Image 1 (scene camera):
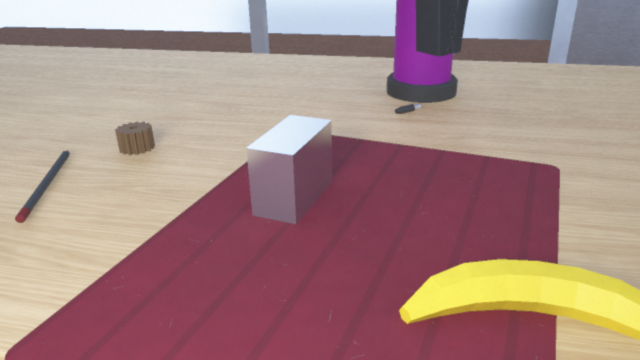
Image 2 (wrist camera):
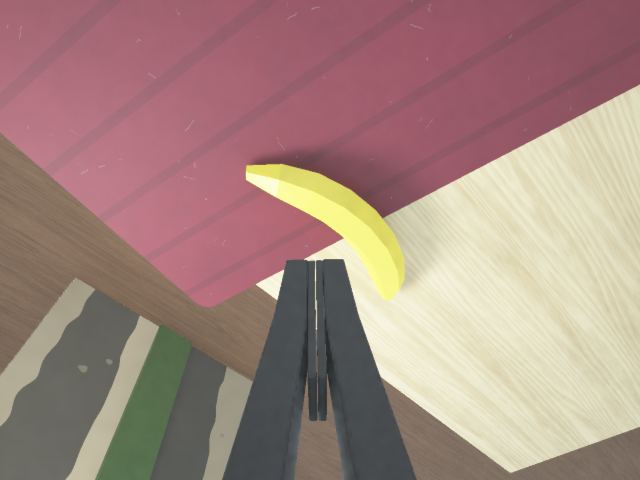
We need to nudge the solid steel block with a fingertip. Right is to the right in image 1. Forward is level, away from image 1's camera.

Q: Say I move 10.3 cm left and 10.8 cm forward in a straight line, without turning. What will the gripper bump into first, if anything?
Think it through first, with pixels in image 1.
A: Path of the gripper's tip: (438, 51) to (262, 19)
Height above the table: 14.2 cm to 14.2 cm
Nothing is in the way.
Answer: Nothing
